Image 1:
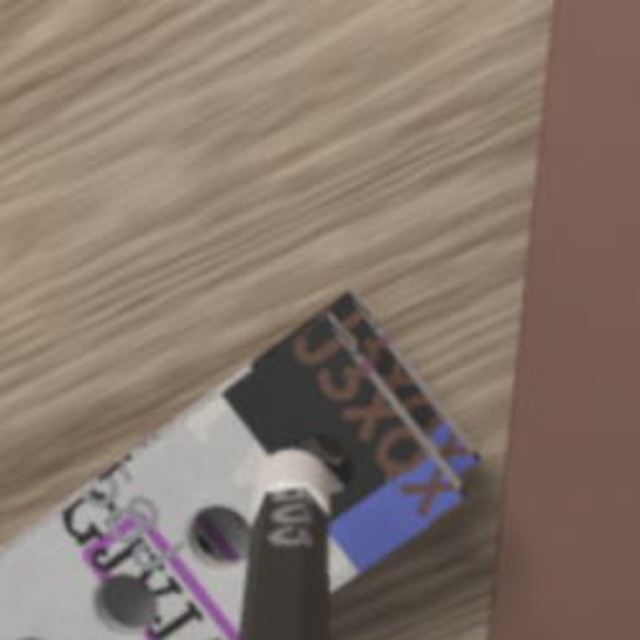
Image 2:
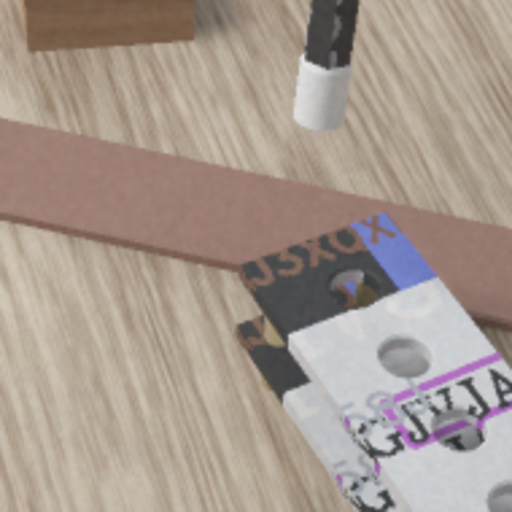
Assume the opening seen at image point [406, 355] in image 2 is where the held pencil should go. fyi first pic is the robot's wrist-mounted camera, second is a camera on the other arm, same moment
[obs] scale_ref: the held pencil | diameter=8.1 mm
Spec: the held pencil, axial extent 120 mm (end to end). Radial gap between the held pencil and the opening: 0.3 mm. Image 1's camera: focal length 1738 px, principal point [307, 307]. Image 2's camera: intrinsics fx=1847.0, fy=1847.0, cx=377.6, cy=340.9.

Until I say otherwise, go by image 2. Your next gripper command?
Swing the held pencil's tail end 11° toward the camera, pivoting on its leading end. Shift the held pencil 18.8 mm right and 17.6 mm toward the camera. Then guide it straight in.
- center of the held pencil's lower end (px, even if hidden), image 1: [292, 482]
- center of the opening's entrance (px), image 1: [219, 540]
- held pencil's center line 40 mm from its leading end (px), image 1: [283, 637]
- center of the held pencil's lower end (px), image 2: [318, 122]
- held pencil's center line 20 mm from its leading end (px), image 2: [333, 10]
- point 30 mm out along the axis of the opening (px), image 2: [427, 230]
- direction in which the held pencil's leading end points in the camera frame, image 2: [-0.14, 0.77, 0.62]
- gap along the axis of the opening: 32.9 mm
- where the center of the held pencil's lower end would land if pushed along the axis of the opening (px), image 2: [305, 263]
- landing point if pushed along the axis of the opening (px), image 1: [346, 402]
